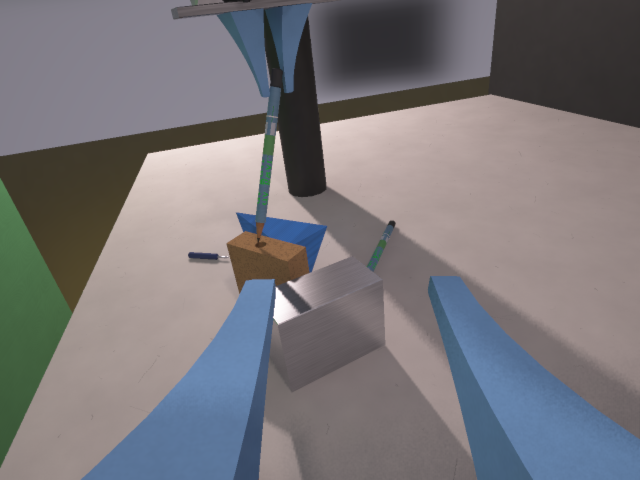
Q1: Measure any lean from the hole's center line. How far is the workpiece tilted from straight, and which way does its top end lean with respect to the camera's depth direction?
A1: 14 degrees, top end away from the camera
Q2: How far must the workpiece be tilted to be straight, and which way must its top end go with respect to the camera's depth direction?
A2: 14 degrees, top end toward the camera
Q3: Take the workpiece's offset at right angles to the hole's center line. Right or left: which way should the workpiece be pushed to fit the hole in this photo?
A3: It should be pushed to the right.
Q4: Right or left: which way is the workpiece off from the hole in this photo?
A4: It's off to the left.
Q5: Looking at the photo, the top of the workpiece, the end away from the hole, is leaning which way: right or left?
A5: right
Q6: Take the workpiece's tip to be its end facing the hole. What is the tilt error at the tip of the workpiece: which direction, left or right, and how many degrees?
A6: Left, 18°
